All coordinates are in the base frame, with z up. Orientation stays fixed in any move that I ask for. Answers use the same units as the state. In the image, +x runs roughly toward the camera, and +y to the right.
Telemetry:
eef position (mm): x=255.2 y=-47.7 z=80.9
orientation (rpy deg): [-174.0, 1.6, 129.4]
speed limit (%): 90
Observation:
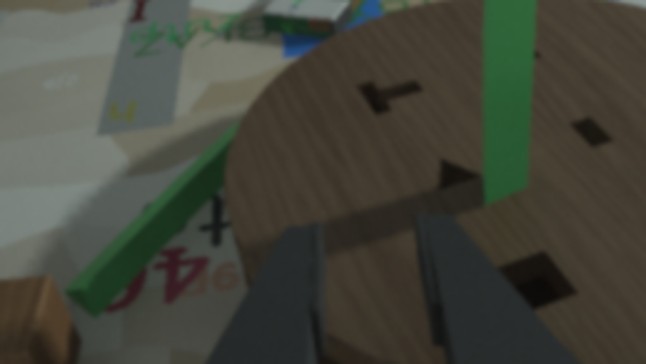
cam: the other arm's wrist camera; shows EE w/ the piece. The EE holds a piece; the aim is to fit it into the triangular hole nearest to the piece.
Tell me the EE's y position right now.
-47.7 mm
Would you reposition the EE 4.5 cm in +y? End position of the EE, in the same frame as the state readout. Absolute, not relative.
x=255.2 y=-2.7 z=80.9
